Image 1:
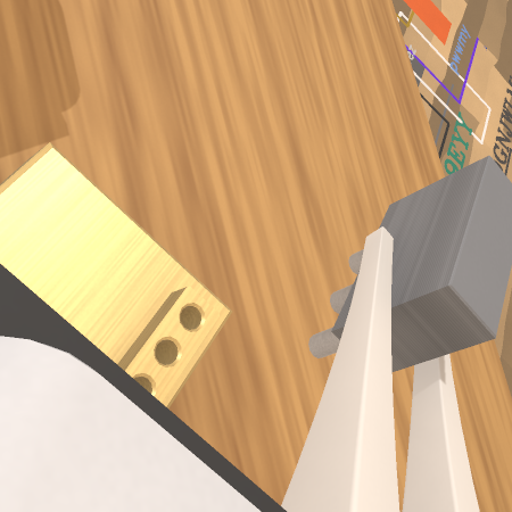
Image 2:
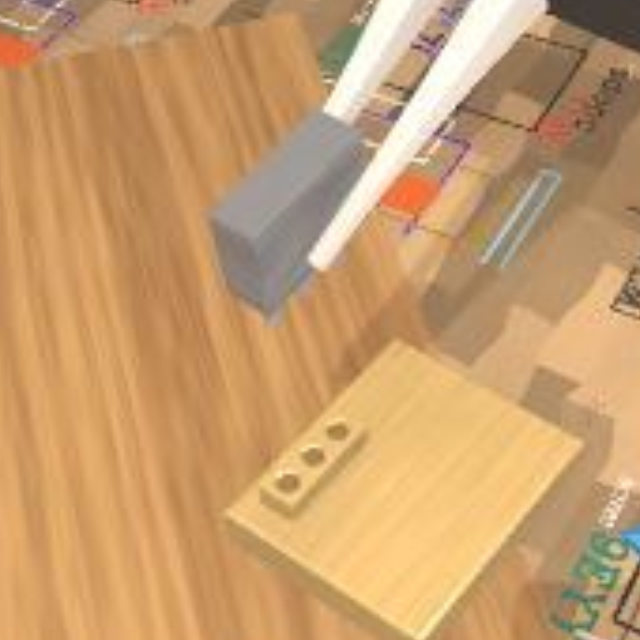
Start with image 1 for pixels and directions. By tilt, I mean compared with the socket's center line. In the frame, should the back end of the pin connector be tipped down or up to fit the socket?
down
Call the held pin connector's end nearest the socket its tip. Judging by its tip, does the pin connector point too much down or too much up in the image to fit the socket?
down
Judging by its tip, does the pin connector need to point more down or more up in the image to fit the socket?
up
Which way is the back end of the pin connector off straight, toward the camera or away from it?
Away from the camera, by 5°.
